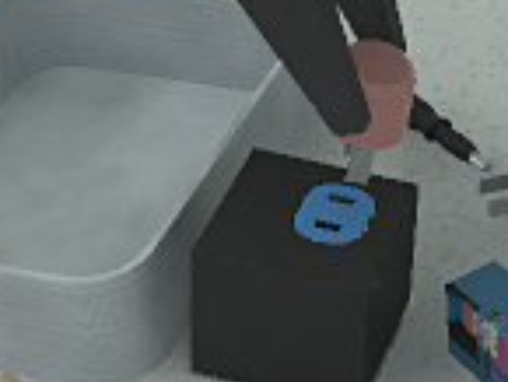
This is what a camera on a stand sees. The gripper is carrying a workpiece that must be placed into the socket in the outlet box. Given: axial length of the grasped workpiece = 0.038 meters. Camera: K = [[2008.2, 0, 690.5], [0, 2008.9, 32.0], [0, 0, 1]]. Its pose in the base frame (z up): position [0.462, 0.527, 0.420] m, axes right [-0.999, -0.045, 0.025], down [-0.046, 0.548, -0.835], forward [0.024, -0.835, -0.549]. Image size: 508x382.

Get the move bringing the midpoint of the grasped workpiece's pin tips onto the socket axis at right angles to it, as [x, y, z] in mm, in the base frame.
[4.2, 6.9, 0.4]
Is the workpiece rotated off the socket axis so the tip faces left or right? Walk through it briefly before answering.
Tip at (355, 169)
30 mm back along its center line: (373, 86)
If it were straight, that would be at (359, 87)
The difference has a component of 13.4 px right
At about 3.54 px/mm, that's 13.4 / 3.54 = 3.8 mm
Its back end leans asin(3.8 / 30) = 7° that way, so its tip points left
=> left
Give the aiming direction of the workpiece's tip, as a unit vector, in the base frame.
[0.23, 0.05, -0.97]
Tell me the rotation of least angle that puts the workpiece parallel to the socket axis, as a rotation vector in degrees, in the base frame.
[-4, 7, -1]
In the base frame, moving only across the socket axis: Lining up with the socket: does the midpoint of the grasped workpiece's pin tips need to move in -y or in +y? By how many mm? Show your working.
Move right ≈ -5.2 mm, along [-0.98, -0.15, -0.11]
Move away from the camera ≈ -6.1 mm, along [0.15, -0.99, 0.03]
y: -5.2 × -0.15 + -6.1 × -0.99 = 6.8 mm
=> +y, 6.8 mm
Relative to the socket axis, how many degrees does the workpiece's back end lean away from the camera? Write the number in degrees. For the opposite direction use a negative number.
3
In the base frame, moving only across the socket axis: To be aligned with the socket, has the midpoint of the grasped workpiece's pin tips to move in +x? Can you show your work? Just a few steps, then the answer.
Move right ≈ -5.2 mm, along [-0.98, -0.15, -0.11]
Move away from the camera ≈ -6.1 mm, along [0.15, -0.99, 0.03]
x: -5.2 × -0.98 + -6.1 × 0.15 = 4.2 mm
=> yes
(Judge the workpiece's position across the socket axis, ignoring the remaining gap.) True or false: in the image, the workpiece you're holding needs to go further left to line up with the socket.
True
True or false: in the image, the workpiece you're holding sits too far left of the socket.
False
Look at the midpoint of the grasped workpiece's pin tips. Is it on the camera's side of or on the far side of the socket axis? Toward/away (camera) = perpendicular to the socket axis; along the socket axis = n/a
far side
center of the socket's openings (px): (334, 212)
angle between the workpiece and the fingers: 31°
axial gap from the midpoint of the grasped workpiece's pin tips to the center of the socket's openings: 11.7 mm
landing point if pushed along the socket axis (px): (353, 199)
